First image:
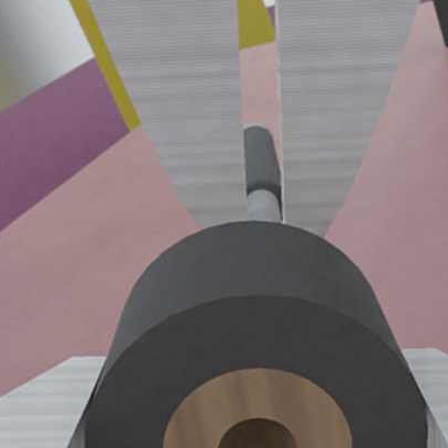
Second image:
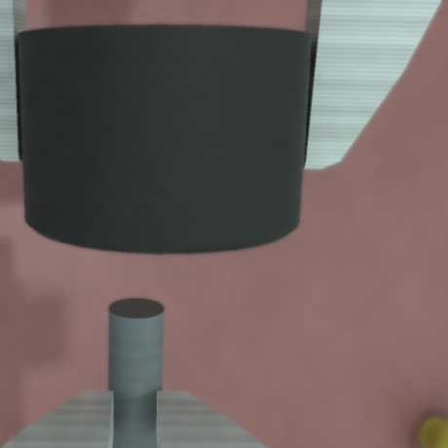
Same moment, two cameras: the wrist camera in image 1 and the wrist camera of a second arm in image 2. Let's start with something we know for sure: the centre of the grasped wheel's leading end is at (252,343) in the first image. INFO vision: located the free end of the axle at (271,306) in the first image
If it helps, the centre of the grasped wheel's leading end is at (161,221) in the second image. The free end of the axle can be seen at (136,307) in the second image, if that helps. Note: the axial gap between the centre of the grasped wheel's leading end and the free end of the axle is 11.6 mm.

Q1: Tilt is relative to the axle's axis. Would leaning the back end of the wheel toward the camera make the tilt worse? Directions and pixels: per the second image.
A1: No

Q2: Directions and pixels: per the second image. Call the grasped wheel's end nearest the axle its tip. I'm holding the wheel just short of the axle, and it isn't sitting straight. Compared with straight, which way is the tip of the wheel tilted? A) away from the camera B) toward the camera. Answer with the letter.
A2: B

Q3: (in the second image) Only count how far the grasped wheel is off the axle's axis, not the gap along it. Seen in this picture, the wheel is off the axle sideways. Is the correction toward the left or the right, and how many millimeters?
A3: Toward the left, 2.9 mm

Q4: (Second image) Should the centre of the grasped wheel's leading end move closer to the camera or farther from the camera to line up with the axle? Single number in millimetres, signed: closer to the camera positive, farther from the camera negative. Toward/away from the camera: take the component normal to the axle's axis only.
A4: -0.2
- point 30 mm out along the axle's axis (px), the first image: (283,427)
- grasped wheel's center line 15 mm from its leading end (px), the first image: (255,412)
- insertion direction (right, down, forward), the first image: [-0.02, -0.24, 0.97]
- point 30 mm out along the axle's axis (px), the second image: (139,67)
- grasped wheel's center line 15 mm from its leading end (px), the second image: (162,97)
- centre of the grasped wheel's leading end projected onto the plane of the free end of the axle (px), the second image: (159,308)
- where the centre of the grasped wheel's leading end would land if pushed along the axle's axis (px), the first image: (250,306)
